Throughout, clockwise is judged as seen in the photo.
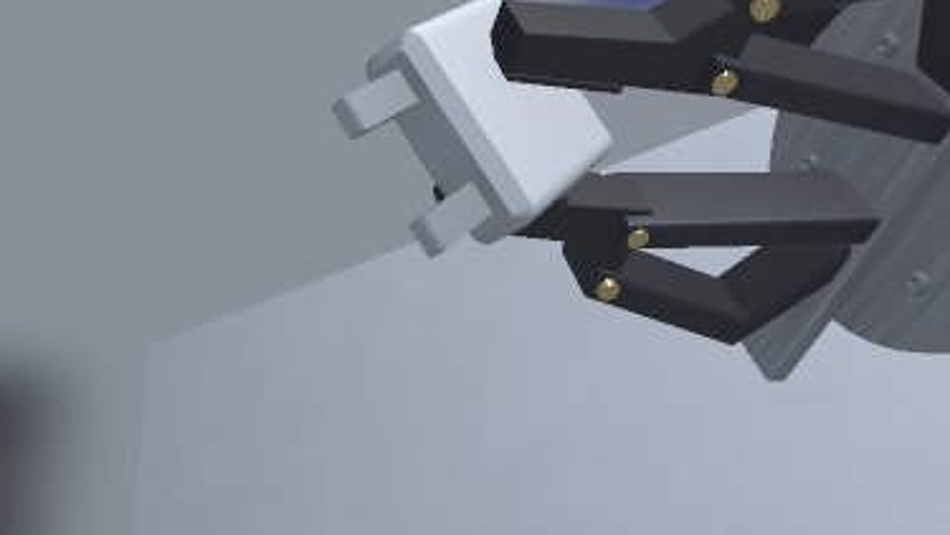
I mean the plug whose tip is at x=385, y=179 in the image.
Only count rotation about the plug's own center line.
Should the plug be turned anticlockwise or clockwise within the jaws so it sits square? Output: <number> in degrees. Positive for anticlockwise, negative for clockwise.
30
